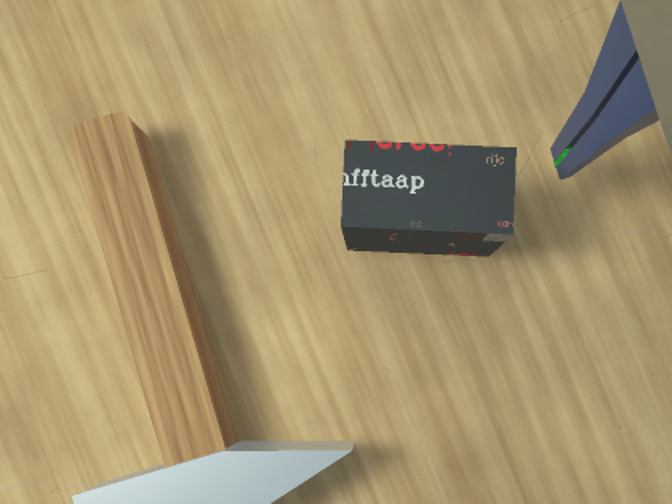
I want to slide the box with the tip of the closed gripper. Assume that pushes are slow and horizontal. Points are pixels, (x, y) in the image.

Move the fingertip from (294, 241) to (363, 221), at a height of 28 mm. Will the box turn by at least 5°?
No
